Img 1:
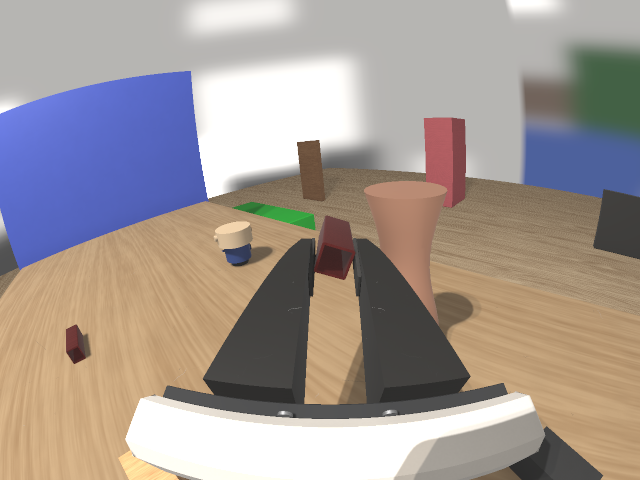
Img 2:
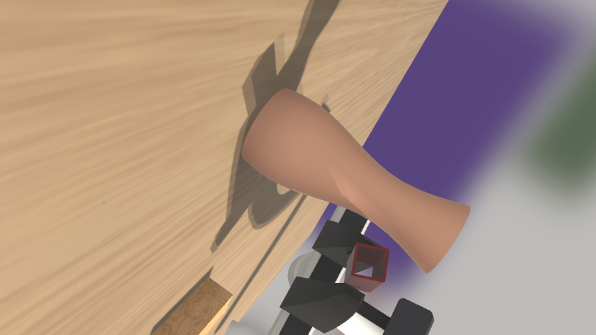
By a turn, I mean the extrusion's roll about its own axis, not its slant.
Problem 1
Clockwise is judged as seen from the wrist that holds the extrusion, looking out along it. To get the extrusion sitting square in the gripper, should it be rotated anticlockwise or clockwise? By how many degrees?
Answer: 17° anticlockwise
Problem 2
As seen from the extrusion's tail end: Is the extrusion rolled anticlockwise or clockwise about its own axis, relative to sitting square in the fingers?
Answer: clockwise
